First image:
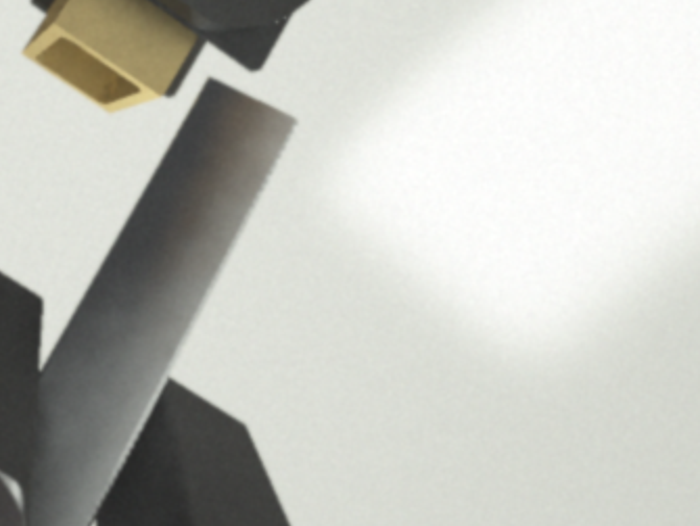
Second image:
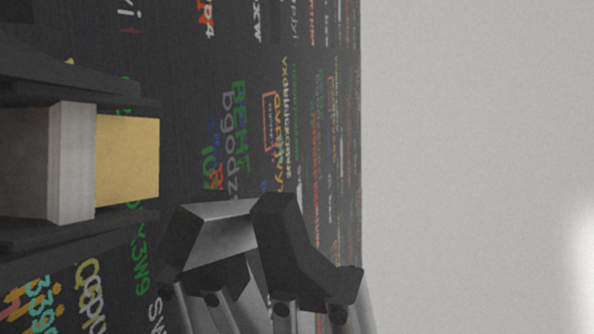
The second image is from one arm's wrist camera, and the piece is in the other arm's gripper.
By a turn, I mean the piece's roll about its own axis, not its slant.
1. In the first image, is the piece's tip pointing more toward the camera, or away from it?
away
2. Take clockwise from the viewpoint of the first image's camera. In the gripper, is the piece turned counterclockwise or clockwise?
counterclockwise
